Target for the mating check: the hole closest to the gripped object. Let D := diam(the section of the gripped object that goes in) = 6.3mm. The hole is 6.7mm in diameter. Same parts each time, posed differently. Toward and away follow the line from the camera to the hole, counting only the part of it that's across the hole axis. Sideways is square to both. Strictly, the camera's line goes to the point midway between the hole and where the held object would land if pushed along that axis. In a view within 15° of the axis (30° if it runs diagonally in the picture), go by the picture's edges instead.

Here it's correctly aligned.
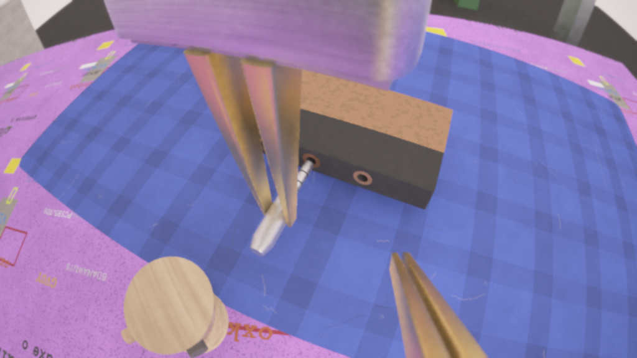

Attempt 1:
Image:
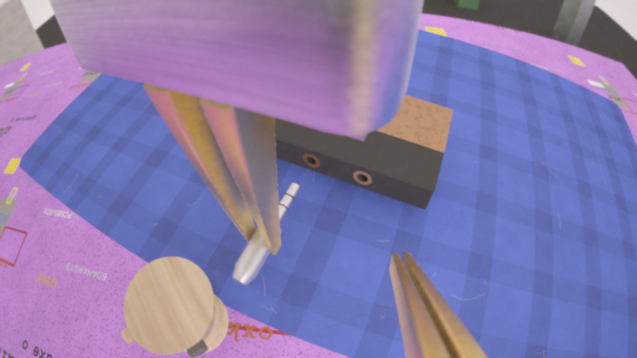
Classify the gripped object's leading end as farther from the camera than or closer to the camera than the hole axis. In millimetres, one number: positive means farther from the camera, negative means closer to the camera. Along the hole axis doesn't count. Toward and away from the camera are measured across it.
0.0
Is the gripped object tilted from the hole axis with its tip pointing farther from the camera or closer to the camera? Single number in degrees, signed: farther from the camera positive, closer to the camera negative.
0
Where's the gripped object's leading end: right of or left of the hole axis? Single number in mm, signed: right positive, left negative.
0.0
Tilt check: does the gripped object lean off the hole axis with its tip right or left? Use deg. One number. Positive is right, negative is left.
0
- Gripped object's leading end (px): (296, 185)
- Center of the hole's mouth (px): (311, 160)
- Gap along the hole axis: 20.7 mm

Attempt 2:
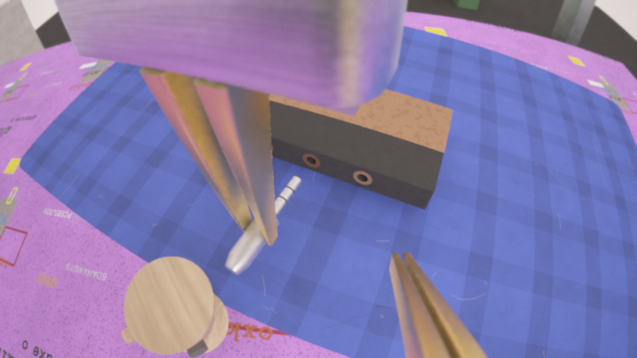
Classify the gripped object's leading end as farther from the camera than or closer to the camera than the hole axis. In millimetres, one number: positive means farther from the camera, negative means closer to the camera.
-2.9
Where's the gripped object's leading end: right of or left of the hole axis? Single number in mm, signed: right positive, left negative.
-1.1
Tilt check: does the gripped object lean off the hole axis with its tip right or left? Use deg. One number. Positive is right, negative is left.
5
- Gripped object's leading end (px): (298, 178)
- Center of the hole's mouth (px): (311, 160)
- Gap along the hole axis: 18.1 mm

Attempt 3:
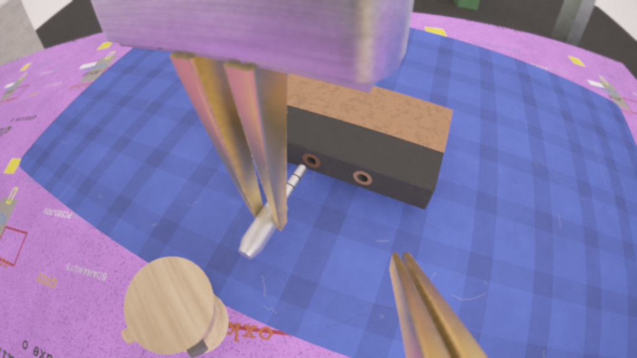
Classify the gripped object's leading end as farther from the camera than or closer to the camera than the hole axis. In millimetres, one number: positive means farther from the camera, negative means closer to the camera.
1.1
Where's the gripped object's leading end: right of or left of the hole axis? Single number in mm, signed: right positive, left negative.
-2.1
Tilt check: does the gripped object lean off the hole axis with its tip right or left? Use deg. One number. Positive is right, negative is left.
2
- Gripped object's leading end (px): (303, 167)
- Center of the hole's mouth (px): (311, 160)
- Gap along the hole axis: 6.5 mm

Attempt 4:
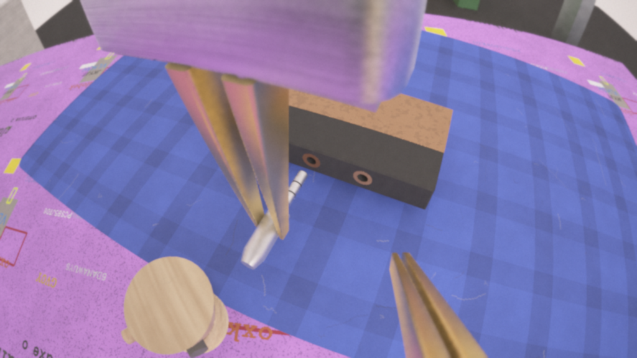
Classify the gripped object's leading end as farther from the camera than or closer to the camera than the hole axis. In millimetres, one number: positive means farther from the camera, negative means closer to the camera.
0.0
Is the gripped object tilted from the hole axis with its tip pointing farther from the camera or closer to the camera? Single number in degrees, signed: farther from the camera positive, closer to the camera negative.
0
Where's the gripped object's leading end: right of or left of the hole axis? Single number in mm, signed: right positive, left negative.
0.0
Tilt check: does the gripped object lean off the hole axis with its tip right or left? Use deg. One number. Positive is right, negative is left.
0
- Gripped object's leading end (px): (303, 173)
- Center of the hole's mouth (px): (311, 160)
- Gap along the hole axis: 10.8 mm

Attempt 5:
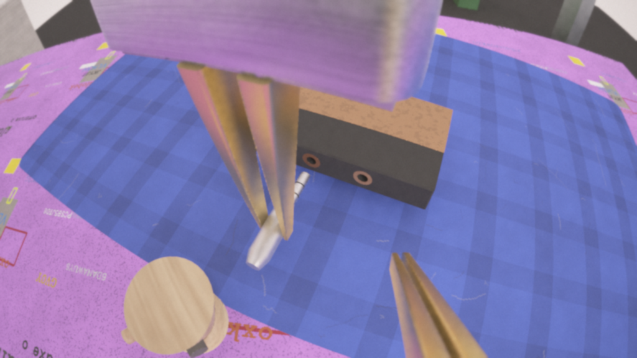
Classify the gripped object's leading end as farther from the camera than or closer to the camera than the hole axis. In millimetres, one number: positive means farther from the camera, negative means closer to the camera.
1.1
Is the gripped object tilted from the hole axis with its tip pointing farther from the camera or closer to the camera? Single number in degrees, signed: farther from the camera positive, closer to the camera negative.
1
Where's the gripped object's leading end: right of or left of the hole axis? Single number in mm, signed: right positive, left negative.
1.6
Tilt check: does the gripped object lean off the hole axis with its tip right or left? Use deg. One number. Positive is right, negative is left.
0
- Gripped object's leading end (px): (306, 174)
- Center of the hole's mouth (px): (311, 160)
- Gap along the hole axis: 9.9 mm

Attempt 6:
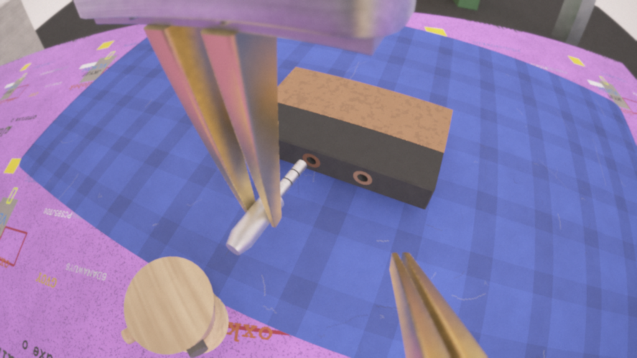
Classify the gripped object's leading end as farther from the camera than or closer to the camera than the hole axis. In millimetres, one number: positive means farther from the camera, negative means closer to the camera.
-10.2
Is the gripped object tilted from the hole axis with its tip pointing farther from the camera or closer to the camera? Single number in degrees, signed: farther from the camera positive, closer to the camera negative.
3
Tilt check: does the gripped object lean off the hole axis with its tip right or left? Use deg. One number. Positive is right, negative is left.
6
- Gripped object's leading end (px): (303, 163)
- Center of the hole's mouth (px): (311, 160)
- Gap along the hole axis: 11.6 mm

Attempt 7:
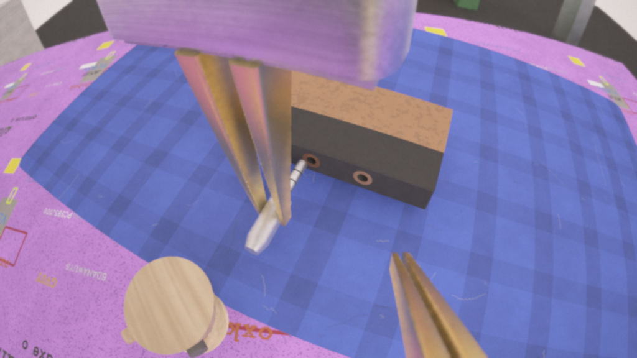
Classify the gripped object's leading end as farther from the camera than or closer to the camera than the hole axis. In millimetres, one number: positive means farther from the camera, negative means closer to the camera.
1.7
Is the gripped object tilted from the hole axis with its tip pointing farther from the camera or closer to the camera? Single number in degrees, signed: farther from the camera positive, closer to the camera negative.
1
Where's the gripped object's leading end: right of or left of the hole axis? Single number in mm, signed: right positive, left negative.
-3.6
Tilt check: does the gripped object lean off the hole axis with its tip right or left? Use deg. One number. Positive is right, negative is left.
-1
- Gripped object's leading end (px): (303, 162)
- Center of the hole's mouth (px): (311, 160)
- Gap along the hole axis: 3.0 mm
